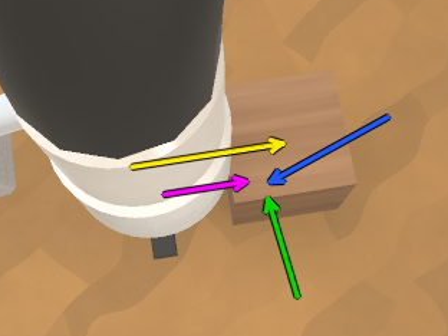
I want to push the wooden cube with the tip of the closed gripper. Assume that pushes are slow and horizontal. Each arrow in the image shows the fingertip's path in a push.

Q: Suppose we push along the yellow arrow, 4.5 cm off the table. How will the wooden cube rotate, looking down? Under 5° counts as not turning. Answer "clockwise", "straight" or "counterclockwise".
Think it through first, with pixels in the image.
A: The push goes from (132, 167) to (282, 143).
In the image, it goes mostly right.
The center of mass is at (280, 151). Projected to the push's height, it's at (282, 144).
The push's line passes through the center of mass.
Pushing right, through the center of mass, slides it with almost no turn.
Answer: straight
